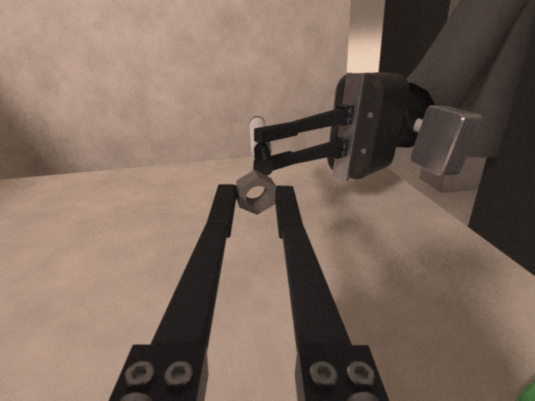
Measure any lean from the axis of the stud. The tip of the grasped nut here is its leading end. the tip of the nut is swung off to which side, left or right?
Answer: left
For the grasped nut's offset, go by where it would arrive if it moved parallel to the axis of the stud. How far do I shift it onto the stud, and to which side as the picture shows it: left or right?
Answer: 8 mm to the right
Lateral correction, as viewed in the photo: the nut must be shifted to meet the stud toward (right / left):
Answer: Right
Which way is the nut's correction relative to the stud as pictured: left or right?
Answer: Right
